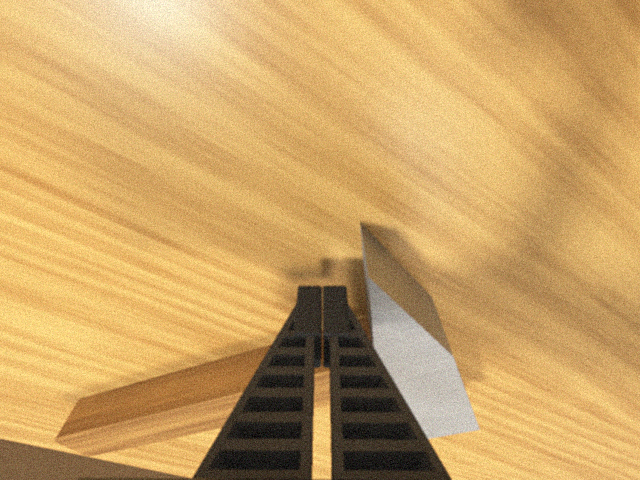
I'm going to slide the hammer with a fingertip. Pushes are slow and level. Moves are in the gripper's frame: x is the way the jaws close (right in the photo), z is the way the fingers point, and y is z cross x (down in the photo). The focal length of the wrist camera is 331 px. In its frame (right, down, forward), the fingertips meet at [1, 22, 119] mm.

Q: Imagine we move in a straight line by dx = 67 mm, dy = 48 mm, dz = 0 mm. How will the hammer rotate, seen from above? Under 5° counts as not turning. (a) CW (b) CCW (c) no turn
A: a
